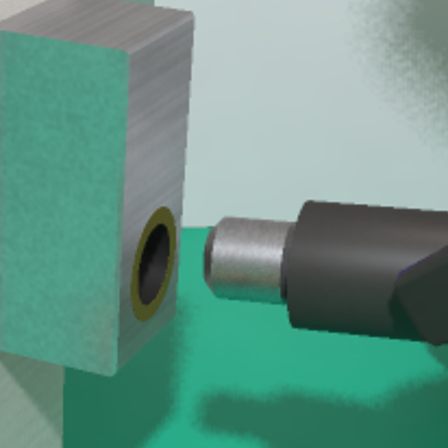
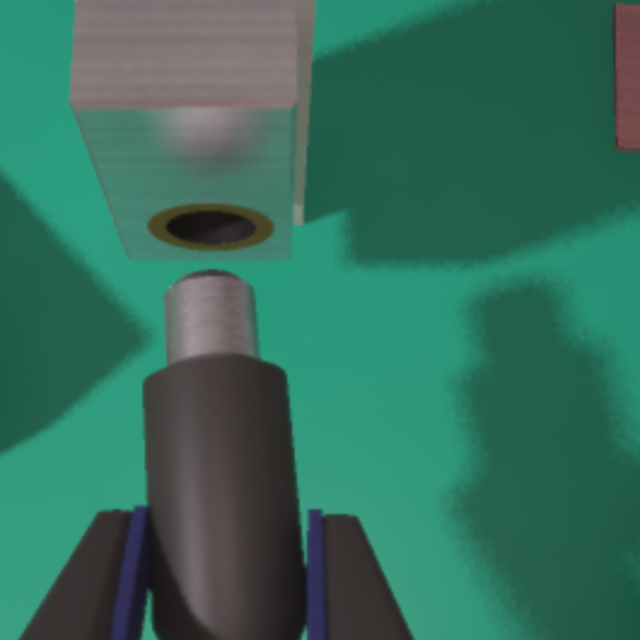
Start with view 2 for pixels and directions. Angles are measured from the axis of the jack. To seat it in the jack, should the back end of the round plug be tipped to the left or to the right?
left
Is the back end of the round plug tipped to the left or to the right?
right
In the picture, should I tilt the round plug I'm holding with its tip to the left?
No
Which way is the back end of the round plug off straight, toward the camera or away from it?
Toward the camera, by 5°.
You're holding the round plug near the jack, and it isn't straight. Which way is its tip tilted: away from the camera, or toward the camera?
away
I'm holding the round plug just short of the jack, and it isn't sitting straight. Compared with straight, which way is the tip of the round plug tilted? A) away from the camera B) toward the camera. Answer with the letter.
A
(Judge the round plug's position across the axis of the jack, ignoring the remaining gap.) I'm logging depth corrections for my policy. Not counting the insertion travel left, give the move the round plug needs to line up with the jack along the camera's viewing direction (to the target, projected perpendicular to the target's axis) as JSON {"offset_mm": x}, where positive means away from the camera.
{"offset_mm": 3}
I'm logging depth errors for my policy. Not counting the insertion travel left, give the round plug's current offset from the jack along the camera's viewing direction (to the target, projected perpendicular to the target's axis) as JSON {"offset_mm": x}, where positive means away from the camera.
{"offset_mm": -3}
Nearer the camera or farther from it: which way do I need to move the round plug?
Farther from it.
